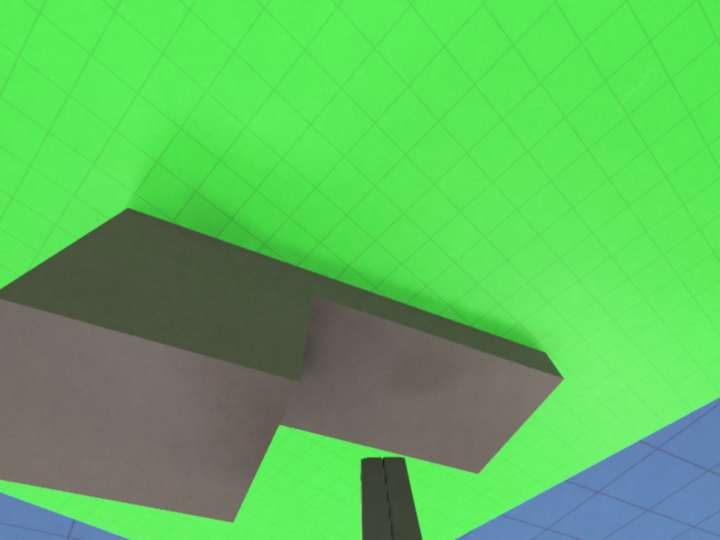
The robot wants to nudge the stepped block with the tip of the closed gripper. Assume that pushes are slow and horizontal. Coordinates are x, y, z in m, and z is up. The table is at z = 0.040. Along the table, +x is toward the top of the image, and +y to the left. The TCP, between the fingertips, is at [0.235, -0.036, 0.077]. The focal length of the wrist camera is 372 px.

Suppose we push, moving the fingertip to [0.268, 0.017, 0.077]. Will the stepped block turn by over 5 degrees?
No

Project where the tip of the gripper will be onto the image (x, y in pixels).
[182, 391]

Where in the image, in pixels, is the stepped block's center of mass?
[263, 370]
